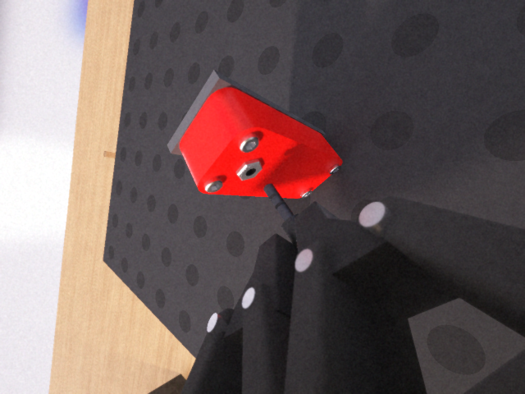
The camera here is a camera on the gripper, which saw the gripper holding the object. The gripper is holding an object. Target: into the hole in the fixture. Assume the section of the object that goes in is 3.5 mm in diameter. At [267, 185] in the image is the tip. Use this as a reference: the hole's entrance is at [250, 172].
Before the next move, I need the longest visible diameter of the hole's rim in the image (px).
11 px
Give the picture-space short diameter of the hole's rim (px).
6 px
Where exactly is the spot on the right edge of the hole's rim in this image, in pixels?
[255, 169]
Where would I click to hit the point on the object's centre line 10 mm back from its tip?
[283, 210]
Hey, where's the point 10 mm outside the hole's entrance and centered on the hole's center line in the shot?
[264, 196]
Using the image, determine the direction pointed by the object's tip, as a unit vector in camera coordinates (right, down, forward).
[-0.49, -0.76, 0.43]
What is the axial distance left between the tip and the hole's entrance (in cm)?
0.71 cm
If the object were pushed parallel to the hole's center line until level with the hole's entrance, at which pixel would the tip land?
[257, 169]
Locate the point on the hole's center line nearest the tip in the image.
[260, 188]
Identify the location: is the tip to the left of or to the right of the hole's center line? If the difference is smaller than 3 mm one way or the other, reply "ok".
ok
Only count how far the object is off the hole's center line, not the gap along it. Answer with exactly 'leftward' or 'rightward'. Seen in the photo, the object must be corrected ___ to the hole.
leftward
